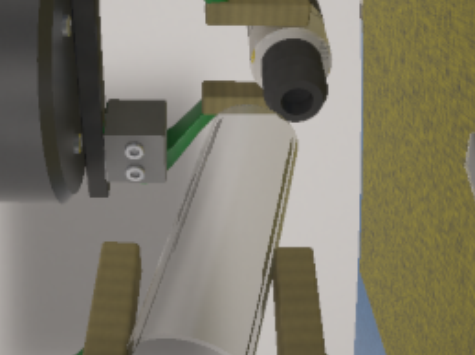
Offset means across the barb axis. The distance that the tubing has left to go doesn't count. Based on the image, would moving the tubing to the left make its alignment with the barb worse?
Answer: Yes
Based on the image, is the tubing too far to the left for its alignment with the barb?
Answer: Yes
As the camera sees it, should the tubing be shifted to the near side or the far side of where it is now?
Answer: the far side
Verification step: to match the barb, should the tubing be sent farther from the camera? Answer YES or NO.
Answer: YES
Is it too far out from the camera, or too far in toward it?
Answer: Too far in toward the camera, 8.3 mm.
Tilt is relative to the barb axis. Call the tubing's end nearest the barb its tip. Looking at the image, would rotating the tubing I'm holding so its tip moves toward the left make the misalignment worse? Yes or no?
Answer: No
